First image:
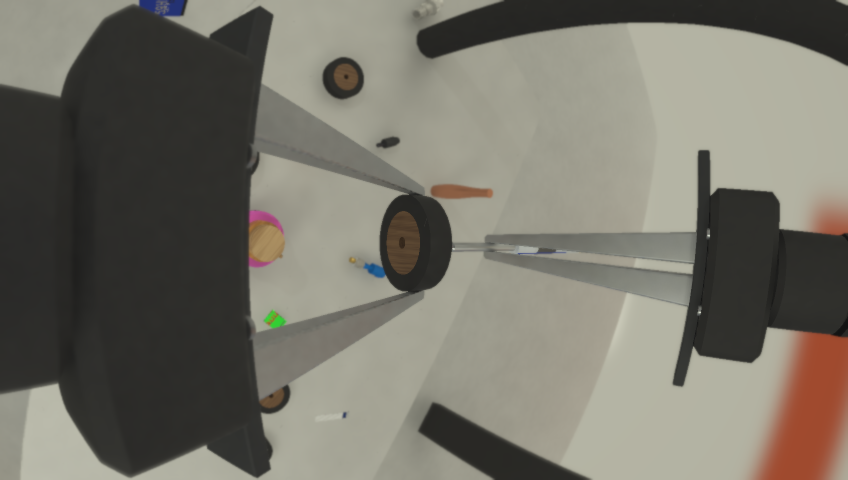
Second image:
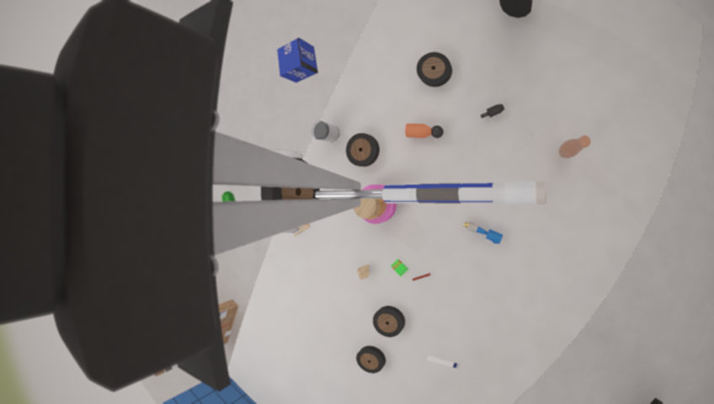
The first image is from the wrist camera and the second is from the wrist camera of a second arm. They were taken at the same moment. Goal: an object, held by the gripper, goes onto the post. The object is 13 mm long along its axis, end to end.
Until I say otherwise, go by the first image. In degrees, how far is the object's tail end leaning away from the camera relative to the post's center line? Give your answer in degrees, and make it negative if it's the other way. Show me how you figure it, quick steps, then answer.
Leading end at (423, 242)
10 mm back along its center line: (407, 242)
If it were straight, that would be at (407, 242)
The difference has a component of 0.0 px away from the camera
At about 1.06 px/mm, that's 0.0 / 1.06 = 0.0 mm
Its tail end leans asin(0.0 / 10) = 0° that way
Answer: 0
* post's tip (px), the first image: (450, 247)
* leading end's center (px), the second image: (298, 191)
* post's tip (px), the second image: (317, 194)
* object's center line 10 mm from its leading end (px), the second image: (289, 192)
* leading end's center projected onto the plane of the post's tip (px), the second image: (317, 191)
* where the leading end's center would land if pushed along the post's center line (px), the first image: (450, 243)
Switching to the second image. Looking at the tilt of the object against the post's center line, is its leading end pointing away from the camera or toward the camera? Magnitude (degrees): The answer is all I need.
0 degrees
